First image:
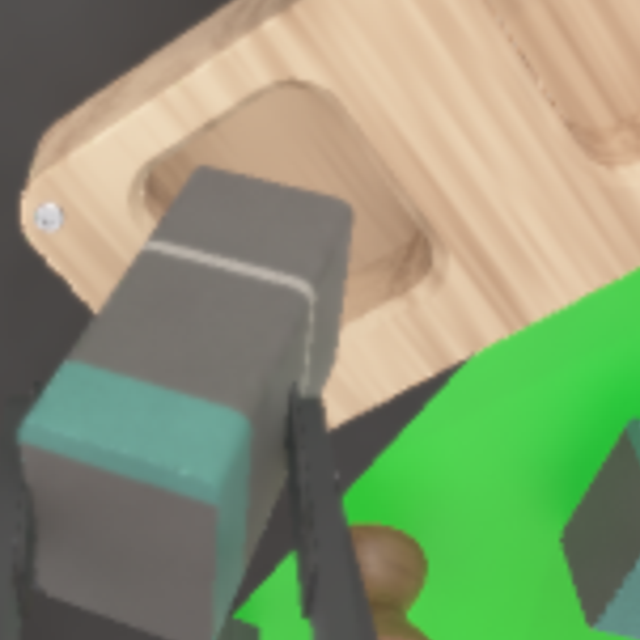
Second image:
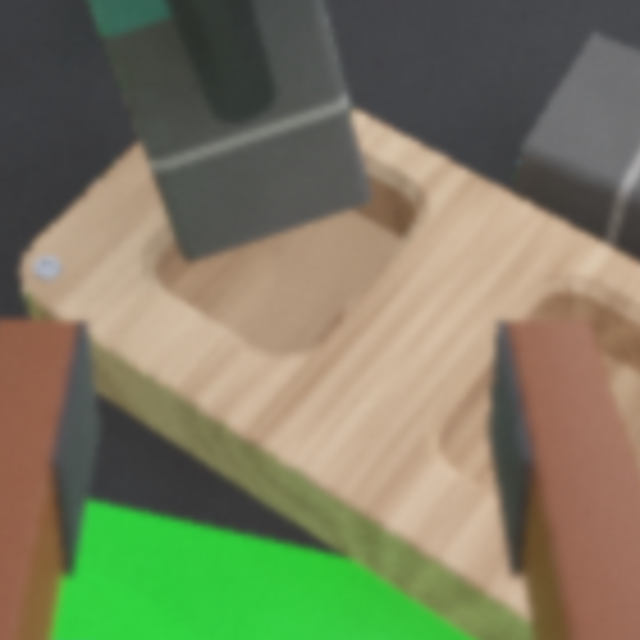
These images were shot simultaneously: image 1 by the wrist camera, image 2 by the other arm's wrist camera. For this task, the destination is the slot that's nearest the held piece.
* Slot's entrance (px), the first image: [290, 234]
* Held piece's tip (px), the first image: [266, 270]
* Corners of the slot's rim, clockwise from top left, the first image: [124, 192], [303, 76], [451, 275], [278, 371]
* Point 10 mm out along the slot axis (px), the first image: [293, 273]
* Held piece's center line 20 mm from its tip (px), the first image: [213, 367]
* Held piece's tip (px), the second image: [265, 196]
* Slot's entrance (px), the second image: [286, 232]
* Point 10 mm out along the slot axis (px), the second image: [284, 193]
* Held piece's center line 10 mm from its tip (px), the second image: [249, 142]
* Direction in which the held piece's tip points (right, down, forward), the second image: [0.24, 0.76, 0.61]
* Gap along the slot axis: 5.9 mm
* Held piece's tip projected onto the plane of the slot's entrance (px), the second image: [266, 219]
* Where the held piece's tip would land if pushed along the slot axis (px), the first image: [265, 247]
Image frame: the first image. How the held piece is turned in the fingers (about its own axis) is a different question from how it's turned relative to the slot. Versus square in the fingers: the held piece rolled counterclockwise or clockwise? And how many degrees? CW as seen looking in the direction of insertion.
0°
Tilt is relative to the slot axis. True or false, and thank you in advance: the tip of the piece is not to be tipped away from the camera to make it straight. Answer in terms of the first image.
False
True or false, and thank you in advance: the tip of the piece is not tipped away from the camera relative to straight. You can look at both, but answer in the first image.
True
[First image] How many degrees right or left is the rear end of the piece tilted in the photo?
21° left.
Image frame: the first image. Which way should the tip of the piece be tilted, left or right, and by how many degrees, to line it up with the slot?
Left, 21 degrees
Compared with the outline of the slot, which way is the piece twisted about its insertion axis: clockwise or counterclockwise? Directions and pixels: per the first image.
It's twisted clockwise.
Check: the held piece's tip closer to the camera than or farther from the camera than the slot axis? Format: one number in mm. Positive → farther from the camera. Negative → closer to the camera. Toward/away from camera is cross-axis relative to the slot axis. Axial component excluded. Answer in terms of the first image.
1.8
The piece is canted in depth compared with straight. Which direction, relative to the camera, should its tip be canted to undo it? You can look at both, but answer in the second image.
Away from the camera
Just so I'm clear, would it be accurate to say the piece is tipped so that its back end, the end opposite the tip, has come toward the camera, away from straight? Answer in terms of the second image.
No
